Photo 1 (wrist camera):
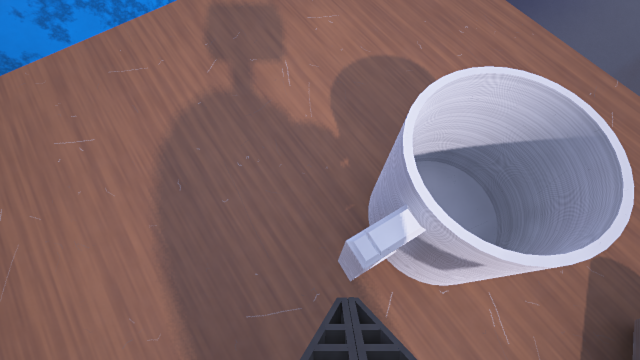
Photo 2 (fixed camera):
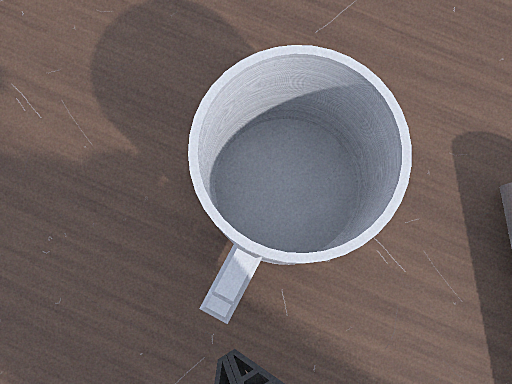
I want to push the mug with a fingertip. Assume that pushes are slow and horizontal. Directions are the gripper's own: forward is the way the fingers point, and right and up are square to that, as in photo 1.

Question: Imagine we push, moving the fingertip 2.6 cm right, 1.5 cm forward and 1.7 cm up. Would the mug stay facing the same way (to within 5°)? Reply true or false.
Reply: true

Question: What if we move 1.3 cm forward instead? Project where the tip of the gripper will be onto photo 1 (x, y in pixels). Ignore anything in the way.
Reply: (344, 286)

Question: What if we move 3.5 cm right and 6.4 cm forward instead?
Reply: (399, 225)

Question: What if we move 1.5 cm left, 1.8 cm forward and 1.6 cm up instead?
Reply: (306, 243)

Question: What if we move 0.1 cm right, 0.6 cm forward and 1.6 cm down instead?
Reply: (346, 331)

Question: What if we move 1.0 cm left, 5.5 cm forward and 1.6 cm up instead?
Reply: (318, 205)

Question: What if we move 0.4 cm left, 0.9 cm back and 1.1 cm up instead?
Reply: (337, 302)
